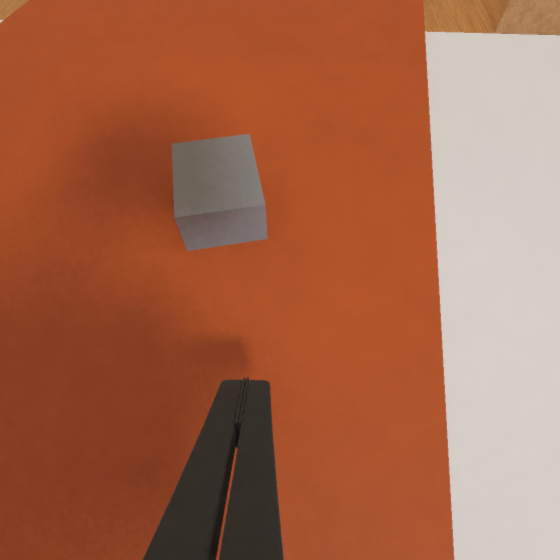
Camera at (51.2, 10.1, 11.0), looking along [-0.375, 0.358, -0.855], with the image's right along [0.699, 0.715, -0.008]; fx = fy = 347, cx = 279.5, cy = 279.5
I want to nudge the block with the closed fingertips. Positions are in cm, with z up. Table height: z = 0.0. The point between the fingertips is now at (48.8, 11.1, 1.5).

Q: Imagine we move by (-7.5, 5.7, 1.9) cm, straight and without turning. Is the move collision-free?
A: Yes

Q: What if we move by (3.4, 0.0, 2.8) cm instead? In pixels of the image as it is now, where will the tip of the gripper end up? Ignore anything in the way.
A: (371, 500)
